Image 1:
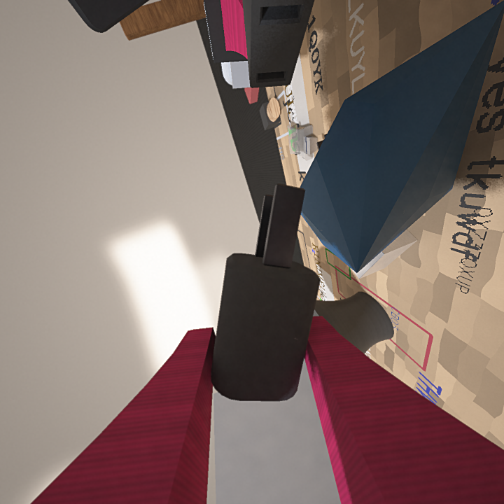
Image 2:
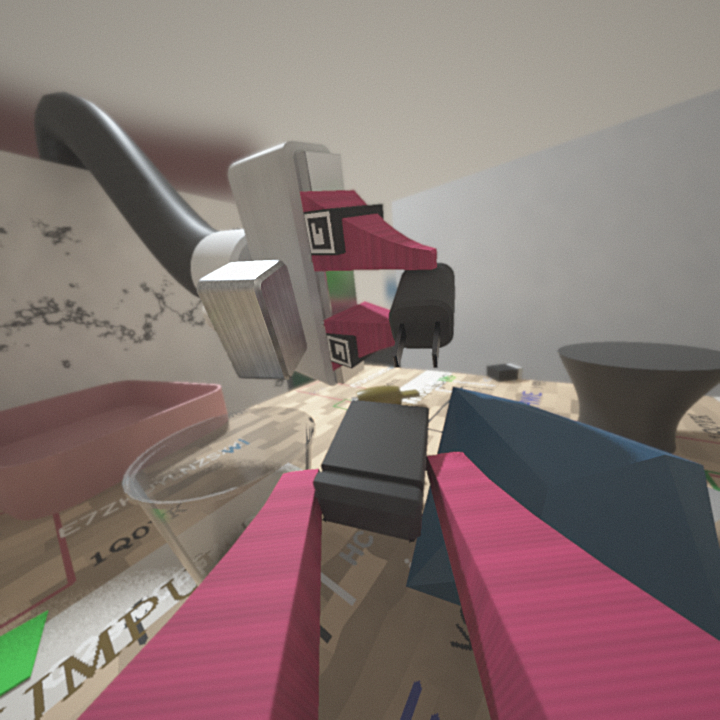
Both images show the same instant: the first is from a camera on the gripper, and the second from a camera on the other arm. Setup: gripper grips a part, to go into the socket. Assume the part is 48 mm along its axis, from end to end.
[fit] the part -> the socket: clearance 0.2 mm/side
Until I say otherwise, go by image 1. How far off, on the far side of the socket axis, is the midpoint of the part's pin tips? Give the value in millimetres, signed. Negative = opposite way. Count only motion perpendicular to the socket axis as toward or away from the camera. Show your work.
Image 1: leading end at (282, 192), socket at (275, 51)
Image 2: leading end at (414, 362), socket at (389, 420)
Let g be the gap along the axis, d the offset away from image 1's camera, and s the offset to the right in image 1
s ≈ -0.8 mm
In image 1 it looks 23.4 mm out along the axis: 0.76 g + 0.65 d + 0.01 s = 23.4
In image 2 it looks 3.1 mm across the axis (right is positive): 1.0 d + 0.02 s = 3.1
Solving: g = 28.1 mm, d = 3.1 mm
=> 3.1
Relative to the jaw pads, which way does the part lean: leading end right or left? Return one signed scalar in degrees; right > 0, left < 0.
14
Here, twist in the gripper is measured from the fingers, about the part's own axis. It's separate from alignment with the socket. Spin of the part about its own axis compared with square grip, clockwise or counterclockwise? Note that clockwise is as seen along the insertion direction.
Clockwise
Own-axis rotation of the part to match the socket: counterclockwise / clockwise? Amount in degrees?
6° counterclockwise
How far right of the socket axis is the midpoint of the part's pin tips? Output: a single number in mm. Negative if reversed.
-0.8
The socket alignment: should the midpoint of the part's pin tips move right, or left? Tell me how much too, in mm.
0.8 mm right
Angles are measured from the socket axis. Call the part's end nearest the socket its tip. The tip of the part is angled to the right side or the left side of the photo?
It is angled to the right side.
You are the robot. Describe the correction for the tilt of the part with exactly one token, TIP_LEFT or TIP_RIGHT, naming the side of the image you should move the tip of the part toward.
TIP_LEFT
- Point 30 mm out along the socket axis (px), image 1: (285, 196)
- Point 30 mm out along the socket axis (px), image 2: (405, 359)
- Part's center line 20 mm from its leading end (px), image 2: (421, 325)
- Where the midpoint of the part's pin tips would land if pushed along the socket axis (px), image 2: (402, 421)
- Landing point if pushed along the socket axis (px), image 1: (272, 65)
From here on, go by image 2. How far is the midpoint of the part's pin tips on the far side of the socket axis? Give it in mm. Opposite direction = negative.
-0.8
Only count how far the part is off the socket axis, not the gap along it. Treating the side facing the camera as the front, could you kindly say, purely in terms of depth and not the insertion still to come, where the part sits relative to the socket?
In front of it
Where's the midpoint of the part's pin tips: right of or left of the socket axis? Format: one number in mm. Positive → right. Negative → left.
3.2
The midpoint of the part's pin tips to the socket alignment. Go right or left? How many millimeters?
3.2 mm left
